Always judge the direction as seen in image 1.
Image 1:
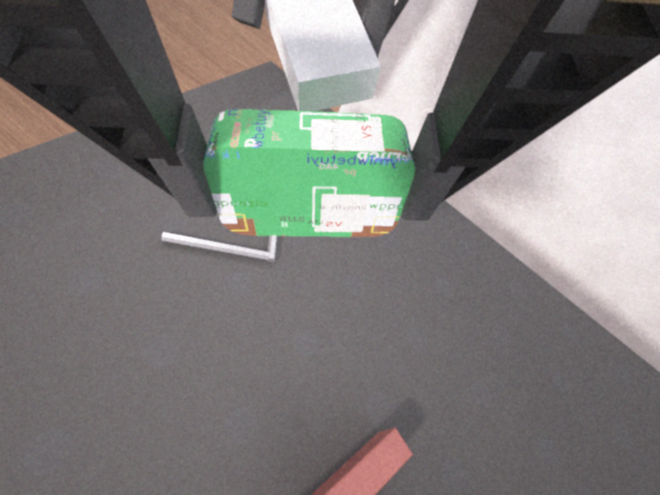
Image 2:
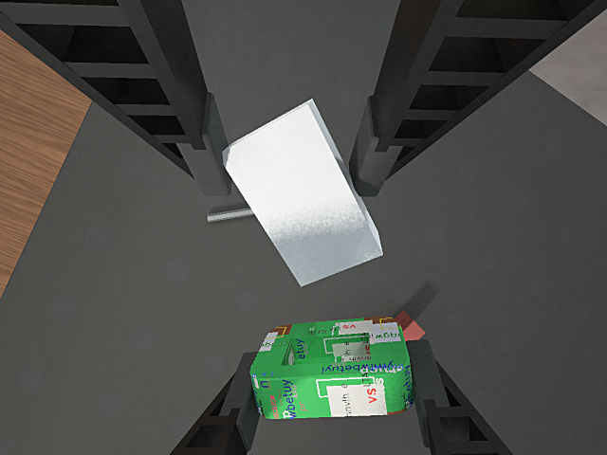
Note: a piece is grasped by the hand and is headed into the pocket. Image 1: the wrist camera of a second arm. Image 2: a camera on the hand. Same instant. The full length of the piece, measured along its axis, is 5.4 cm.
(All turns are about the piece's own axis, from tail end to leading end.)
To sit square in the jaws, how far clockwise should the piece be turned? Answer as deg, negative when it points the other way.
8.6
